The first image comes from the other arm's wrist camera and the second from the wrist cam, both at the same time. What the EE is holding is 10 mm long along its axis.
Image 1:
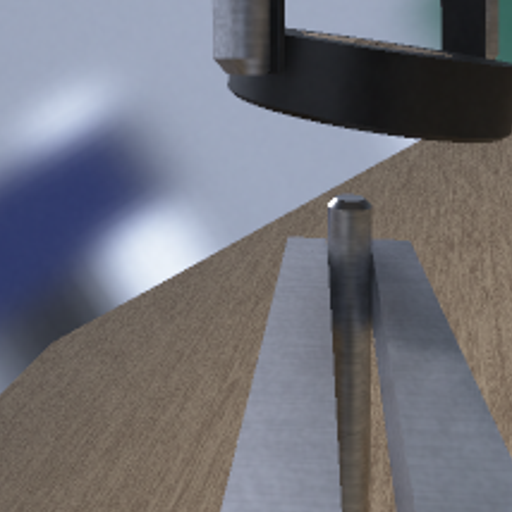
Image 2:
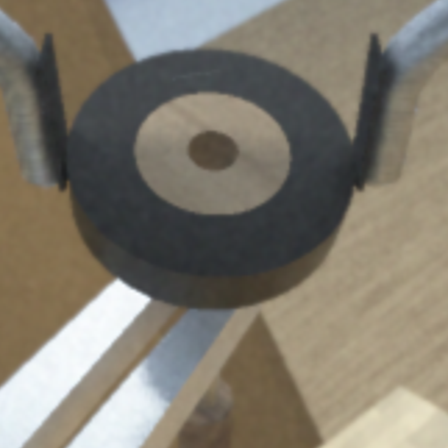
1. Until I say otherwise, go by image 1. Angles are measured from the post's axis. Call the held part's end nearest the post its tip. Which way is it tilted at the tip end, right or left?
left
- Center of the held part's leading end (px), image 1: (364, 109)
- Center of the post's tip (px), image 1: (350, 197)
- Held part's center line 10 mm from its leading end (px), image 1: (374, 43)
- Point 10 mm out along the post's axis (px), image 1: (350, 131)
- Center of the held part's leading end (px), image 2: (207, 191)
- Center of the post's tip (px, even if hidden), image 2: (201, 239)
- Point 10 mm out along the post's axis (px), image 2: (200, 198)
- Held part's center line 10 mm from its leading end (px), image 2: (213, 150)
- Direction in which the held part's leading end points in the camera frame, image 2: [-0.08, 0.42, 0.90]
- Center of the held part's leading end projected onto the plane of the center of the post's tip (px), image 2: (207, 246)
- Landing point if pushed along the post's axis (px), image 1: (363, 198)
